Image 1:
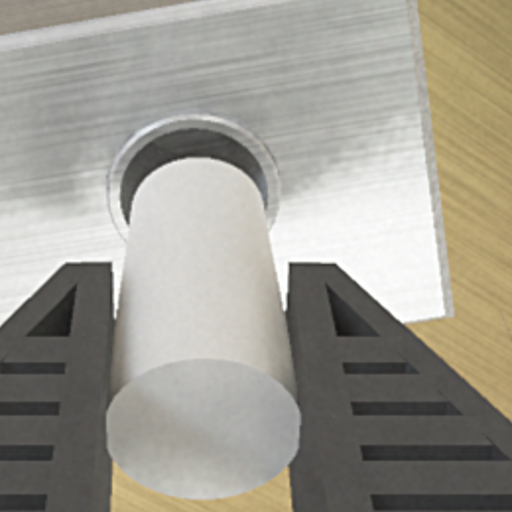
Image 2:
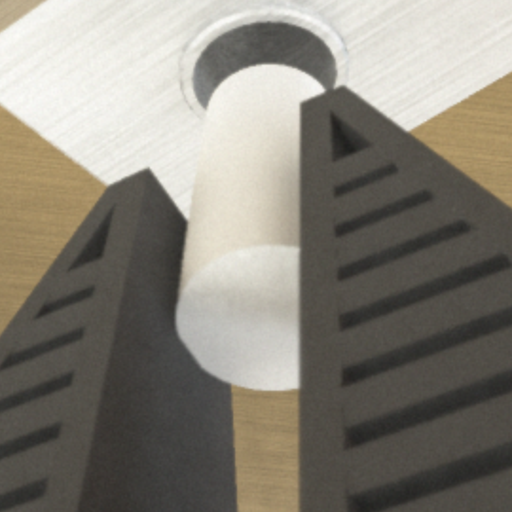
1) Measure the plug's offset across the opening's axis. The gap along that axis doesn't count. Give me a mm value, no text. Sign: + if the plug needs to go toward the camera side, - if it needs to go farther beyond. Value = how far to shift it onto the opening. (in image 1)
-0.9
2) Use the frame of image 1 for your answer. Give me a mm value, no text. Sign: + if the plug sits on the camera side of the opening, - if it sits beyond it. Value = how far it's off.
0.9
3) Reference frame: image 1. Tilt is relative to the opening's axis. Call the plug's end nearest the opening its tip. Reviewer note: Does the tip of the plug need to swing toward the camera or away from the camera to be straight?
The tip needs to swing 10.6° away from the camera.
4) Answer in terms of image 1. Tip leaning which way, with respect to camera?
Toward the camera.
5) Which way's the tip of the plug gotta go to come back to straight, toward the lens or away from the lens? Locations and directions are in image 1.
Away
